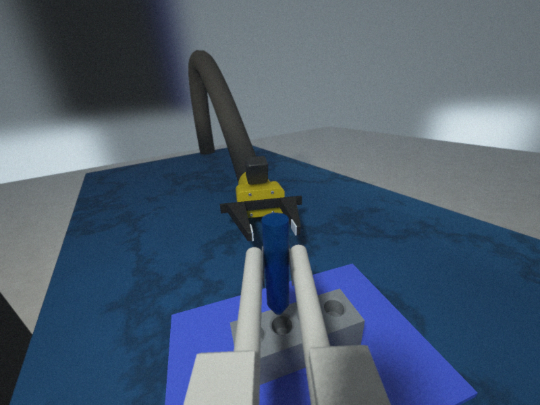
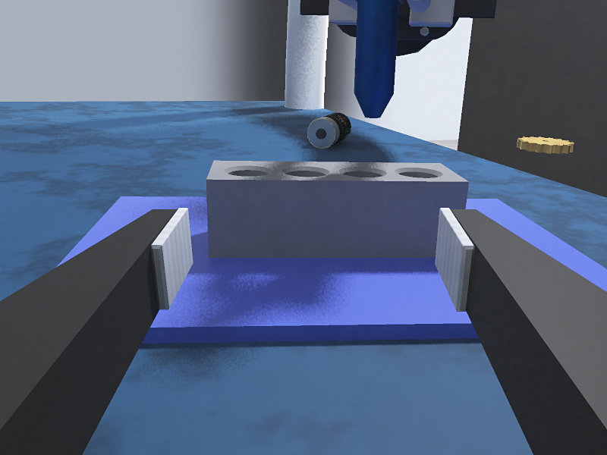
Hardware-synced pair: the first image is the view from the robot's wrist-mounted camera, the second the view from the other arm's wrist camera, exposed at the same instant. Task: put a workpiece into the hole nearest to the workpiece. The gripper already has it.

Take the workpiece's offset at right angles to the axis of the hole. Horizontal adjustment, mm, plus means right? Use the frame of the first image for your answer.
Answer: 1.9 mm

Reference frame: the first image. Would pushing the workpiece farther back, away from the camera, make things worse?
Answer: No
